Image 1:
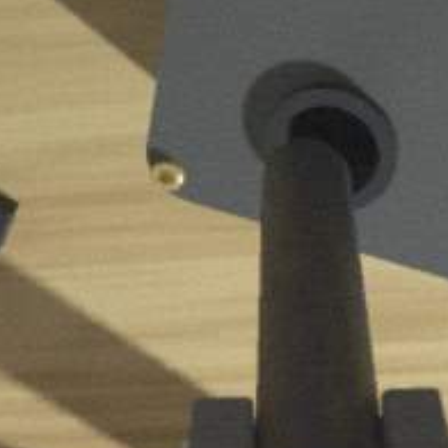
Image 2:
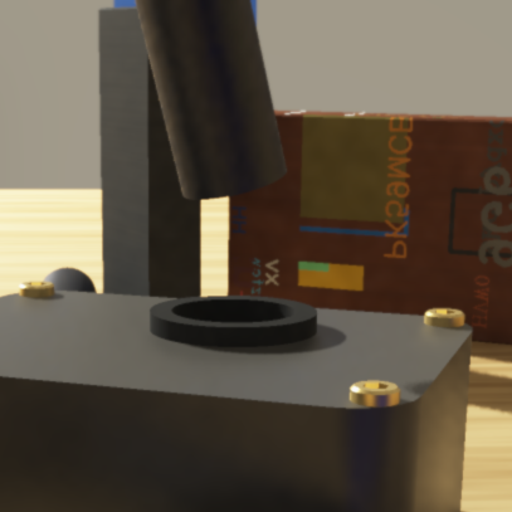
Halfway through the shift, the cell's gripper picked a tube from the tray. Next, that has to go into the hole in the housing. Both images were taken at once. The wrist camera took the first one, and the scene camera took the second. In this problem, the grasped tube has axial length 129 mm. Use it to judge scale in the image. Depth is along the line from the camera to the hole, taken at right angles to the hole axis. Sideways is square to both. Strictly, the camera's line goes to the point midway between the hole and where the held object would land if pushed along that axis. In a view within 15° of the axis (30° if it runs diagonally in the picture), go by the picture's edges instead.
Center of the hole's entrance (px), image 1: [329, 152]
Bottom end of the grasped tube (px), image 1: [306, 180]
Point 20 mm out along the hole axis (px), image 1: [309, 196]
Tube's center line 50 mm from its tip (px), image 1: [311, 276]
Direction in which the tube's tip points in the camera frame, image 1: [-0.14, -0.46, 0.88]
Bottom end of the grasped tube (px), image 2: [234, 182]
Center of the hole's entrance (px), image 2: [233, 310]
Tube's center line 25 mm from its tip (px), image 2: [198, 23]
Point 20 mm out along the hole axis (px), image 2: [235, 189]
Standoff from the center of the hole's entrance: 21.5 mm
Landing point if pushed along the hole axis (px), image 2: [232, 315]
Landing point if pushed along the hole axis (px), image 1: [328, 133]

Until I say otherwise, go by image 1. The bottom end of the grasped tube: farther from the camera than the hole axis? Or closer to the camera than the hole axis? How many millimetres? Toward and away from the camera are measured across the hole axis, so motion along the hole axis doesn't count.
Closer, 3.8 mm

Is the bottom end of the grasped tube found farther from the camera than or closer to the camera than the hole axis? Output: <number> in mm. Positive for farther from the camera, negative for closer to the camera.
-3.8

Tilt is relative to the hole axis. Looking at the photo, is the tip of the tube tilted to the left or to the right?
To the left.

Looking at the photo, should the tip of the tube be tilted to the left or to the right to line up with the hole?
To the right.

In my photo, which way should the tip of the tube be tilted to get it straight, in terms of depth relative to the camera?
Toward the camera

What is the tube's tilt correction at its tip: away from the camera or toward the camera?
The tip needs 13° toward the camera.

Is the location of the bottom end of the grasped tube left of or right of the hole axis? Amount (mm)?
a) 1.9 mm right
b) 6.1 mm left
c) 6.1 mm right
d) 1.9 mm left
d
